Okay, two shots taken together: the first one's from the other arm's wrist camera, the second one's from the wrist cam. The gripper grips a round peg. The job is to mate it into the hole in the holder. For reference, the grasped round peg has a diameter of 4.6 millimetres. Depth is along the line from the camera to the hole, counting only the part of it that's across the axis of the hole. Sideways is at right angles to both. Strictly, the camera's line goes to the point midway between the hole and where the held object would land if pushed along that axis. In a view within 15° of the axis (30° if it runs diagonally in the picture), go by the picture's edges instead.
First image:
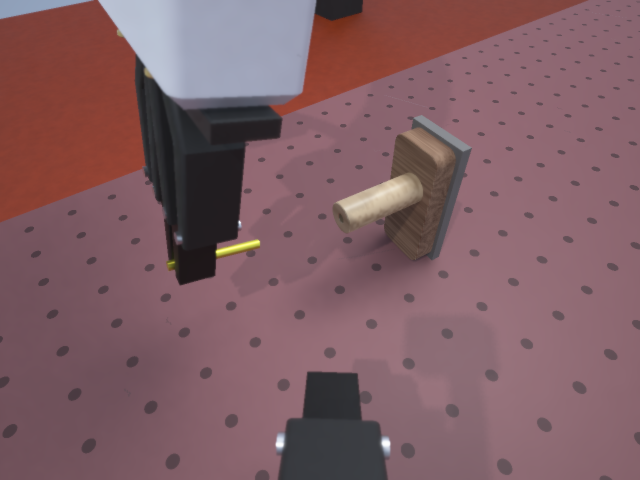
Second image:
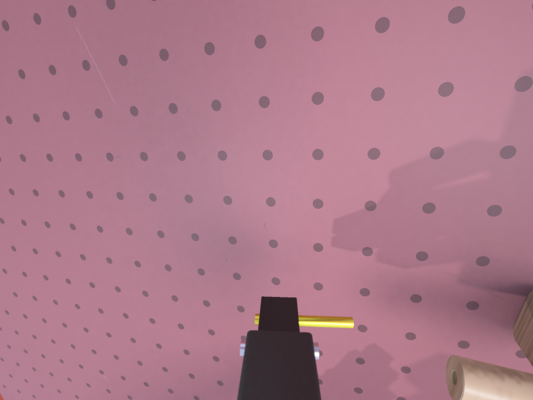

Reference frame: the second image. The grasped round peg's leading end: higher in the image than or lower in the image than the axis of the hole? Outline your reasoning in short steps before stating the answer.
Tip at (352, 322), hole at (453, 377)
Gap along the axis ≈ 41.0 mm
Pushed straight in, it lands at (456, 346)
Its miss has a component of 31.8 px toward the top of the picture
Scale that way ≈ 2.79 px/mm
Offset = 31.8 / 2.79 = 11.4 mm
Final answer: higher

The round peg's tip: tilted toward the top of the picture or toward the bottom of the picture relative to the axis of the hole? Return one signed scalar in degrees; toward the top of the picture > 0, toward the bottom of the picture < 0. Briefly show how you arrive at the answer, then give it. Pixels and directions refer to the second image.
Tip at (352, 322)
30 mm back along its center line: (284, 320)
If it were straight, that would be at (286, 307)
The difference has a component of 13.2 px toward the bottom of the picture
At about 2.35 px/mm, that's 13.2 / 2.35 = 5.6 mm
Its rear end leans asin(5.6 / 30) = 11° that way, so its tip points toward the top of the picture
Final answer: 11

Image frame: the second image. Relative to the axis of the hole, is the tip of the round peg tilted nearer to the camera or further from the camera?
further
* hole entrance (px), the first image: (340, 218)
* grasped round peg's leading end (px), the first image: (258, 243)
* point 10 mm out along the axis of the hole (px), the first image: (323, 225)
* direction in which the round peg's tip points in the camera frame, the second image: [1.00, 0.02, -0.03]
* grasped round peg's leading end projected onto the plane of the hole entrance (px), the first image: (329, 213)

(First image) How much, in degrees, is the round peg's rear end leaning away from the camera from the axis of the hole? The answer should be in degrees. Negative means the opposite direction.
-11
